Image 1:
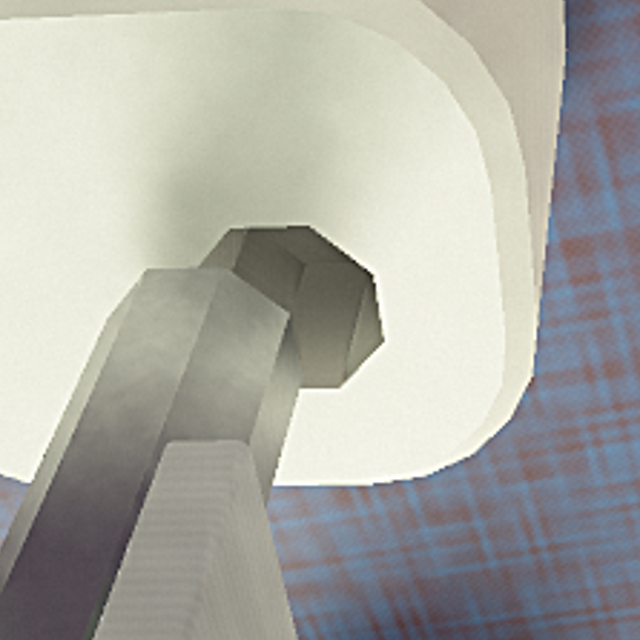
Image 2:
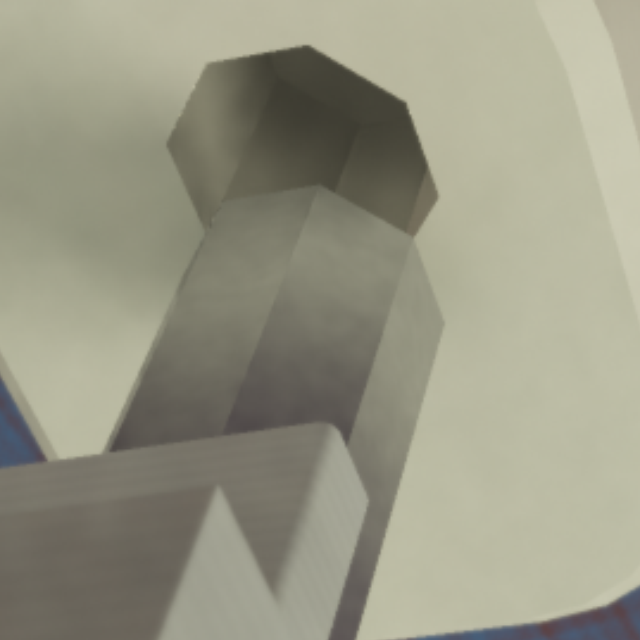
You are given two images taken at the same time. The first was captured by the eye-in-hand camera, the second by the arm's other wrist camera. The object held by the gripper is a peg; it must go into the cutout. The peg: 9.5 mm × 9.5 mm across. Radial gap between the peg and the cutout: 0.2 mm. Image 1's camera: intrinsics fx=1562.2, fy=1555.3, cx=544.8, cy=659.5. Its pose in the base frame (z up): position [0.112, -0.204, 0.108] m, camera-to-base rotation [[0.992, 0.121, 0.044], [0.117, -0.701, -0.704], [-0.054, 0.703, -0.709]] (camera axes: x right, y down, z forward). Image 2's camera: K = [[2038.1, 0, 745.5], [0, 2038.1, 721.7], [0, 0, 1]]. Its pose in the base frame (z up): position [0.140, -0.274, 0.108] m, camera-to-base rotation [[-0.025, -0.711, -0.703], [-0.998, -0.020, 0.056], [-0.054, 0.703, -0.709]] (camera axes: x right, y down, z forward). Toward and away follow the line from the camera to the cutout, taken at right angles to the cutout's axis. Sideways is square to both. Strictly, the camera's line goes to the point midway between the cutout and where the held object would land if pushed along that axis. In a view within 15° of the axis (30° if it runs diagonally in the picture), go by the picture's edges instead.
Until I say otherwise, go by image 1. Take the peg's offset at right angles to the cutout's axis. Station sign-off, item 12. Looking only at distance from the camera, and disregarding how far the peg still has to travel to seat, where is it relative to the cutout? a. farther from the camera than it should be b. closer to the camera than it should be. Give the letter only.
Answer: a
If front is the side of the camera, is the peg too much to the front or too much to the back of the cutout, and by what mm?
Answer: Too much to the back, 1.6 mm.
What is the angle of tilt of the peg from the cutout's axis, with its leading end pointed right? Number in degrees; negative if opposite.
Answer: 0
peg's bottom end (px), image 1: [206, 349]
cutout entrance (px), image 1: [287, 311]
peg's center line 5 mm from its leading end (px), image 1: [185, 405]
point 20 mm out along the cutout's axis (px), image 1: [209, 557]
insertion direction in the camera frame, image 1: [0.05, -0.70, 0.71]
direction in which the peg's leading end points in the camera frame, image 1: [0.05, -0.70, 0.71]
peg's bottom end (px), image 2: [314, 299]
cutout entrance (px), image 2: [303, 170]
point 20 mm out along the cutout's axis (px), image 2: [175, 486]
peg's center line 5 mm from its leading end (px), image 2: [287, 372]
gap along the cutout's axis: 3.6 mm
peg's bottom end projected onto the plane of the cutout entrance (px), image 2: [332, 250]
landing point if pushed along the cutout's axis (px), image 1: [220, 311]
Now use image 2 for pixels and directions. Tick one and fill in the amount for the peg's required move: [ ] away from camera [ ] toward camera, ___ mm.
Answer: Toward camera, 2.9 mm
